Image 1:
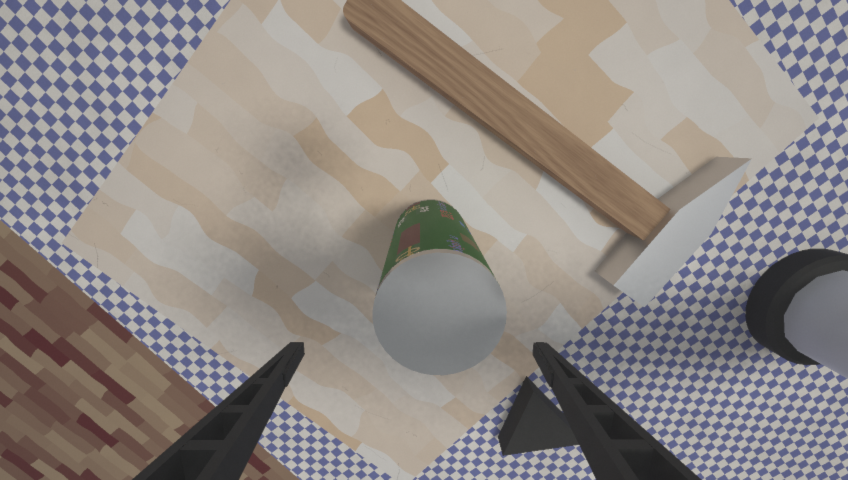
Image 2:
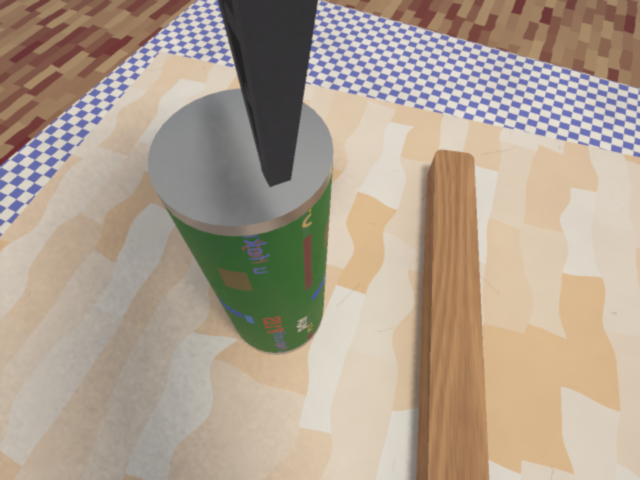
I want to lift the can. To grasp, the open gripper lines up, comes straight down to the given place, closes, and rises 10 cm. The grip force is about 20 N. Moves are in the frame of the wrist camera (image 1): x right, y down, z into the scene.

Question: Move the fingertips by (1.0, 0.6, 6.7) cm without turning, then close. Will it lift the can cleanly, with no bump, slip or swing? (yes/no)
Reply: no

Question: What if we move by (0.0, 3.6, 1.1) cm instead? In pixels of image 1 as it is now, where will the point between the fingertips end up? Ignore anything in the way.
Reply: (419, 438)

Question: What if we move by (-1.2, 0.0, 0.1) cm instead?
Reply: (384, 346)

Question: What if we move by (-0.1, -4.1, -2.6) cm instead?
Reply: (415, 220)

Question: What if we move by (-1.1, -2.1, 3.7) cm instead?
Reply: (393, 275)

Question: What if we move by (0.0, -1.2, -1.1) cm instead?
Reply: (418, 318)

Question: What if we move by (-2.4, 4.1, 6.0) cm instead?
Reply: (371, 396)
